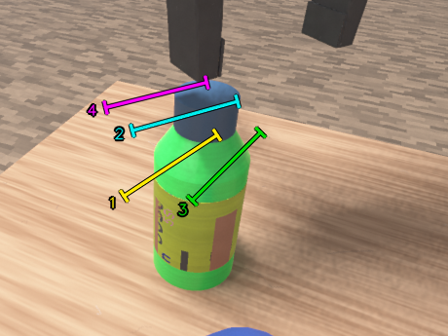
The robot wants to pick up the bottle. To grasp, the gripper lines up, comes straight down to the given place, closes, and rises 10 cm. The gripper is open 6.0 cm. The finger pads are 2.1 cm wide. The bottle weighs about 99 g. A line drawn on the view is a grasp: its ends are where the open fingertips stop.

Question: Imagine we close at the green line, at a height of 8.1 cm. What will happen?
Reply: It slips out of the fingers as they lift.
